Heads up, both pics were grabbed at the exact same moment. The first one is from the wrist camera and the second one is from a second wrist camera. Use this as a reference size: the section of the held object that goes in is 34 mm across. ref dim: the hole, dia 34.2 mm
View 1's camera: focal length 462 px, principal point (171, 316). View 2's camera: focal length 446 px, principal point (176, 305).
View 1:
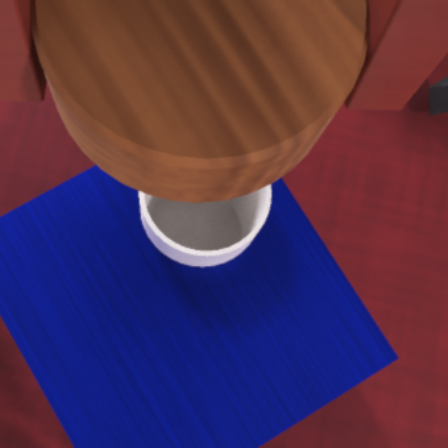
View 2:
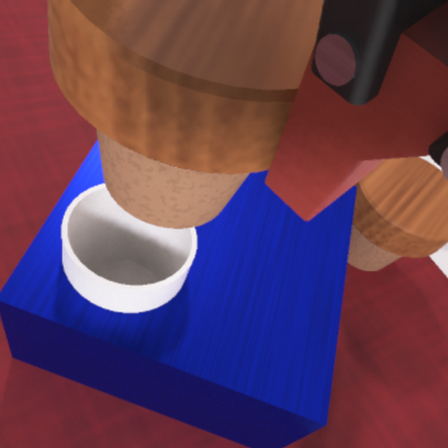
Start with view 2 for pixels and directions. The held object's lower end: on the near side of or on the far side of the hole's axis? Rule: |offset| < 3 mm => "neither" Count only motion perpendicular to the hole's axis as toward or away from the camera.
Near side

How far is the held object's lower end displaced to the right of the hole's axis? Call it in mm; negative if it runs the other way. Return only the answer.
5.6

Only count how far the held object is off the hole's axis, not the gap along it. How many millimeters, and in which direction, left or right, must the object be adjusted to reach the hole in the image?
5.6 mm, left
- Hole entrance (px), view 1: (205, 191)
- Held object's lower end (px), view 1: (184, 141)
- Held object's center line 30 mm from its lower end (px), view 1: (197, 43)
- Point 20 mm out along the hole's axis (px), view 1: (214, 157)
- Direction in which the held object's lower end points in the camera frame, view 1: [-0.04, 0.13, 0.99]
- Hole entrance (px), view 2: (131, 232)
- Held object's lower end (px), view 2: (167, 178)
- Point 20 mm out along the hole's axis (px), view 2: (141, 179)
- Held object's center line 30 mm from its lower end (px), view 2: (202, 42)
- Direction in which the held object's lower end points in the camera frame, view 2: [-0.20, 0.49, 0.85]
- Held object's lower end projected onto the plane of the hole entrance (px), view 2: (148, 251)
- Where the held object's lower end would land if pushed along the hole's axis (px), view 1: (178, 190)
